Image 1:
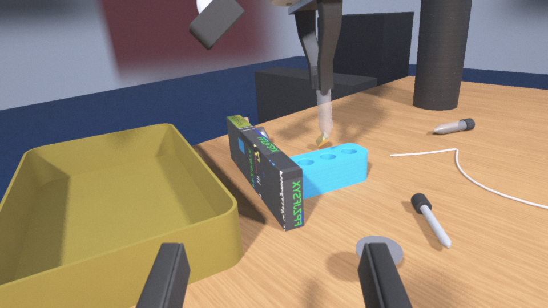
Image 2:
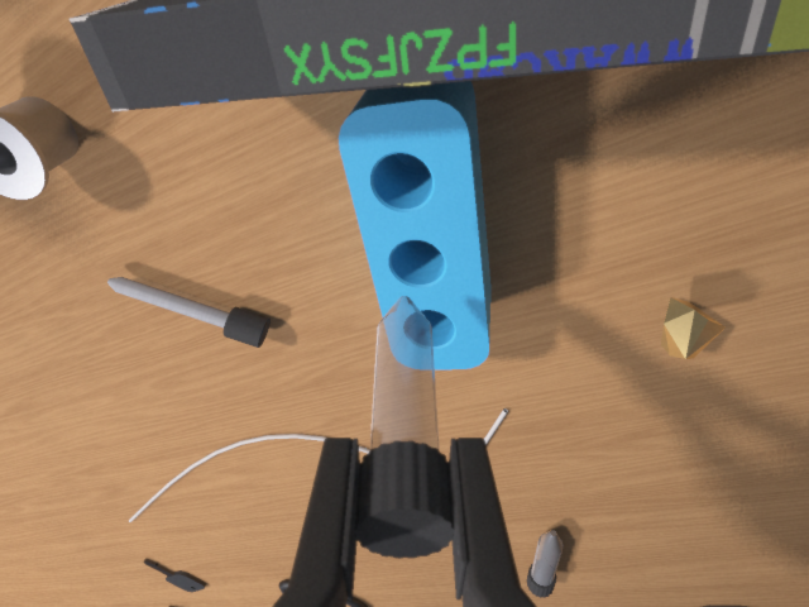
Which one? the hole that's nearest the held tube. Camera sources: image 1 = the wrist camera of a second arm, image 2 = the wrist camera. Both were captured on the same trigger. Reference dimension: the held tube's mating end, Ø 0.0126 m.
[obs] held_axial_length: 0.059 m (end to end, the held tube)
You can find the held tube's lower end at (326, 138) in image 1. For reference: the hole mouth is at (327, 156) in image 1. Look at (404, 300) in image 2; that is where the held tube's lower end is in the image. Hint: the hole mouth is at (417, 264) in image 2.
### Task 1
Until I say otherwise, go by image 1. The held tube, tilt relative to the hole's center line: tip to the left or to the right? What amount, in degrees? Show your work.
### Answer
Tip at (326, 138)
30 mm back along its center line: (324, 106)
If it were straight, that would be at (326, 107)
The difference has a component of 2.2 px to the left
At about 1.11 px/mm, that's 2.2 / 1.11 = 2.0 mm
Its rear end leans asin(2.0 / 30) = 4° that way, so its tip points to the right
So: right, 4°
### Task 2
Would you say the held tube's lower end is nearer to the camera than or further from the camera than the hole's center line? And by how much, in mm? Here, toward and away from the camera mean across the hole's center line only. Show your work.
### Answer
Image 1: tip at (326, 138), hole at (327, 156)
Image 2: tip at (404, 300), hole at (417, 264)
Let g be the gap along the axis, d the offset away from image 1's camera, and s the offset to the right in image 1
s ≈ -1.1 mm
In image 1 it looks 16.2 mm out along the axis: 0.92 g + 0.4 d = 16.2
In image 2 it looks -1.1 mm across the axis (right is positive): 0.97 d - 0.23 s = -1.1
Solving: g = 18.2 mm, d = -1.4 mm
So: nearer, 1.4 mm
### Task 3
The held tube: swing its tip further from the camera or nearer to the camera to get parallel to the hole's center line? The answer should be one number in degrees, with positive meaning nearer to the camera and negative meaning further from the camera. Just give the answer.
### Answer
-8
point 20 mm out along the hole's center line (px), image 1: (327, 136)
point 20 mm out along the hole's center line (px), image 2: (406, 310)
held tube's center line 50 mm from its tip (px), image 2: (404, 482)
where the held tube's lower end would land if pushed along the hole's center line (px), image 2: (414, 259)
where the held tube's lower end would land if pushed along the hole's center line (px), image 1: (326, 156)
